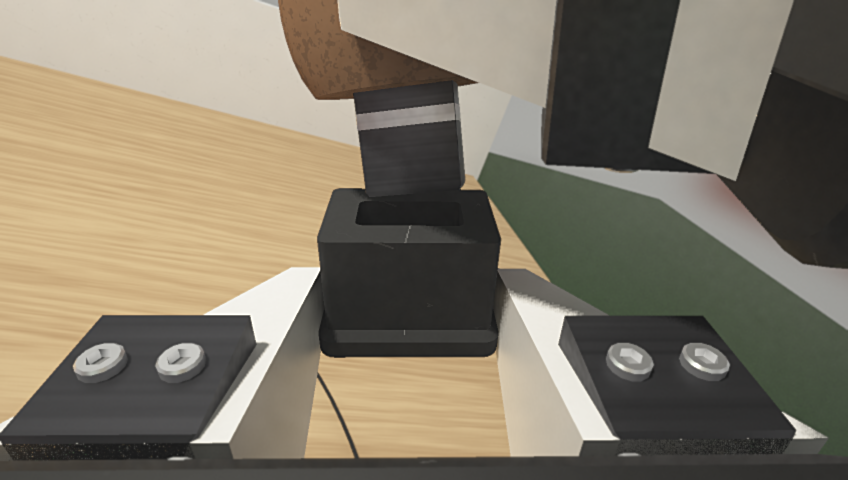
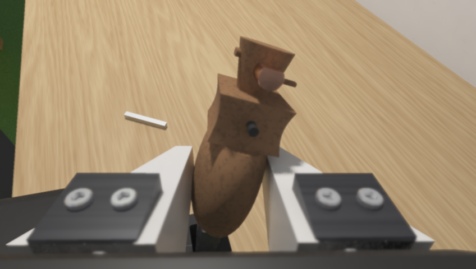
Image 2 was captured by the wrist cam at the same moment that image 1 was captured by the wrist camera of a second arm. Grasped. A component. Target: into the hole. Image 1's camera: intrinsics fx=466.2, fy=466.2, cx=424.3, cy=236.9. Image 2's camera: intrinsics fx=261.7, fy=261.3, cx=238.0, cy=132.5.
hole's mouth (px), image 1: (409, 212)
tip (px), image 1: (417, 191)
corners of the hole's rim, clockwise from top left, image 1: (359, 200), (459, 201), (464, 226), (354, 225)
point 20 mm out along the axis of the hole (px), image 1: (410, 93)
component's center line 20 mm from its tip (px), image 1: (403, 65)
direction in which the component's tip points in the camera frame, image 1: [0.10, 0.97, 0.21]
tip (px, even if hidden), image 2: (204, 238)
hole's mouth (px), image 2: (203, 242)
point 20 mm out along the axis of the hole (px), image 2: (198, 207)
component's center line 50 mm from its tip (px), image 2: (244, 116)
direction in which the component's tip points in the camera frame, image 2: [-0.29, 0.88, 0.37]
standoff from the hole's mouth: 3.8 mm
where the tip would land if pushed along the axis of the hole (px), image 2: (205, 244)
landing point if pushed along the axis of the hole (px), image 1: (416, 211)
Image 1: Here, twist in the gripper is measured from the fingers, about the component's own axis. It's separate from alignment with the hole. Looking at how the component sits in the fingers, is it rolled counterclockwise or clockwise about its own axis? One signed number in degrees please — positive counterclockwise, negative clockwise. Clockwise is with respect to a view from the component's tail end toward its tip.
3.9
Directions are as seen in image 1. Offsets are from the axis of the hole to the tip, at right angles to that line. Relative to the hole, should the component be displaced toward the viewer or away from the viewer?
Toward the viewer
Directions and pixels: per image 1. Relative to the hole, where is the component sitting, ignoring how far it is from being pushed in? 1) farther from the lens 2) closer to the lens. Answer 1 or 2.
1
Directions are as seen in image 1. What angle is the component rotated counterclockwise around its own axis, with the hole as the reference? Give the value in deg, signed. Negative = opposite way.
-11.3
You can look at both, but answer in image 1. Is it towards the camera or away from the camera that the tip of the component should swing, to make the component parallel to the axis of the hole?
away
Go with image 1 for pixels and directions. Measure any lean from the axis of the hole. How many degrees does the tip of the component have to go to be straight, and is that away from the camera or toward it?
19.0°, away from the camera
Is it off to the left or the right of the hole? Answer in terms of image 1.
right
